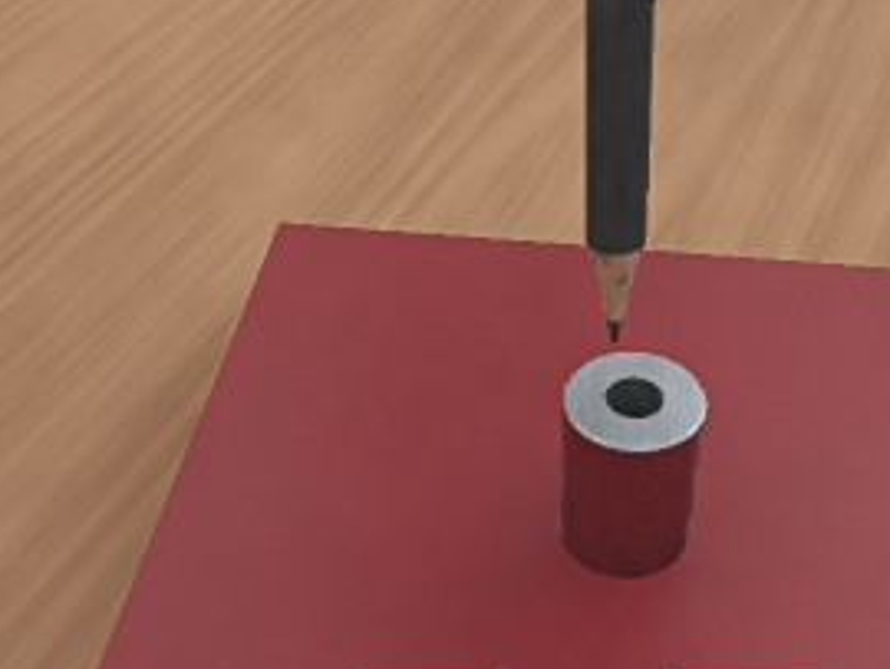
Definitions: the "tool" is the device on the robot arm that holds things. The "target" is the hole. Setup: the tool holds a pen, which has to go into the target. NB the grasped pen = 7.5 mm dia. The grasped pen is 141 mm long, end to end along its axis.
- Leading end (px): [614, 341]
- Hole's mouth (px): [634, 397]
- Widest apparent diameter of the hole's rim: 60 px
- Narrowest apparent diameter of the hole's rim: 41 px
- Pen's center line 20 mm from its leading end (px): [616, 199]
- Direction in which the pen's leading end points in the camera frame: [0.01, 0.76, 0.64]
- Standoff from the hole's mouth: 9.8 mm
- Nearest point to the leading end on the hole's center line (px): [639, 341]
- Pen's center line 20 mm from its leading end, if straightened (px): [622, 211]
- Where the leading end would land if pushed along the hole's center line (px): [610, 397]

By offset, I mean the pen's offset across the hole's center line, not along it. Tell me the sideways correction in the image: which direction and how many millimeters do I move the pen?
Right, 3.3 mm

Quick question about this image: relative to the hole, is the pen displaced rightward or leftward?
It's displaced leftward.

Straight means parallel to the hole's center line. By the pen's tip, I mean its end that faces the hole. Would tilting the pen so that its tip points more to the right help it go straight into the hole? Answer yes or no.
no

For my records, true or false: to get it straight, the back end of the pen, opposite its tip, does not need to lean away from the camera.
True
